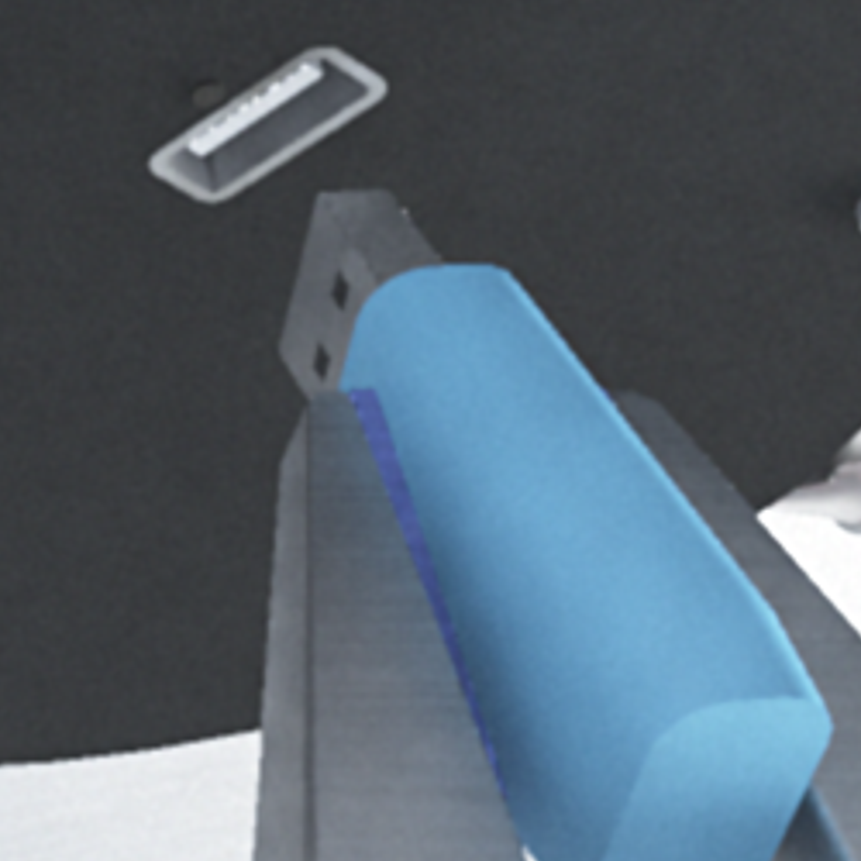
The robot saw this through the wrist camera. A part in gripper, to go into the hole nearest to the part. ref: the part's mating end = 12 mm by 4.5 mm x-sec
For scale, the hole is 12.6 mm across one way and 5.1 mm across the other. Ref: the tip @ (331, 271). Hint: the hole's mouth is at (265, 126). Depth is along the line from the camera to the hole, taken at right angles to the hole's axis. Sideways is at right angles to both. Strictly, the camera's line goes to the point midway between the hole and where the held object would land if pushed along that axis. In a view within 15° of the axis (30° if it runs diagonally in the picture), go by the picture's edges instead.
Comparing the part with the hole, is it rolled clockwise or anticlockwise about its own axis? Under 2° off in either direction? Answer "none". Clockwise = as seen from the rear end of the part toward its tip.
anticlockwise
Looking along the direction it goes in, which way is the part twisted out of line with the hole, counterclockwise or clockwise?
It's twisted 35° counterclockwise out of line.
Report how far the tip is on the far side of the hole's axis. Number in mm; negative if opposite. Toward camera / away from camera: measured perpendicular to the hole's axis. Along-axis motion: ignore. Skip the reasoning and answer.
3.5
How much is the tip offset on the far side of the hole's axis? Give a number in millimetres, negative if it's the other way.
3.5
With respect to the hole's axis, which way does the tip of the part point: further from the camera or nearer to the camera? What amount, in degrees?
13° further
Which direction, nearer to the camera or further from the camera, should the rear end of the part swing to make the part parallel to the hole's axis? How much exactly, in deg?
13° further
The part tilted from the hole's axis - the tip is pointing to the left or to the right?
left
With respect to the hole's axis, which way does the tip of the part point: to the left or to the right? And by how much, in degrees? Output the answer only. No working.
13° left
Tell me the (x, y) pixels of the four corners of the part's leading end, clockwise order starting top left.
(316, 190), (389, 187), (345, 347), (276, 351)
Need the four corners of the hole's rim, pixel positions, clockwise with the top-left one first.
(160, 162), (320, 54), (374, 89), (214, 194)
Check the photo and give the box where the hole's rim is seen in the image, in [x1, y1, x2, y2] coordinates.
[160, 54, 374, 194]
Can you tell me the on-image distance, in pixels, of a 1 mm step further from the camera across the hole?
10.3
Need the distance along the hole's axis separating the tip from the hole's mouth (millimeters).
9.6
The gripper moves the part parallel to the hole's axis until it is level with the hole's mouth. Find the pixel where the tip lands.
(305, 154)
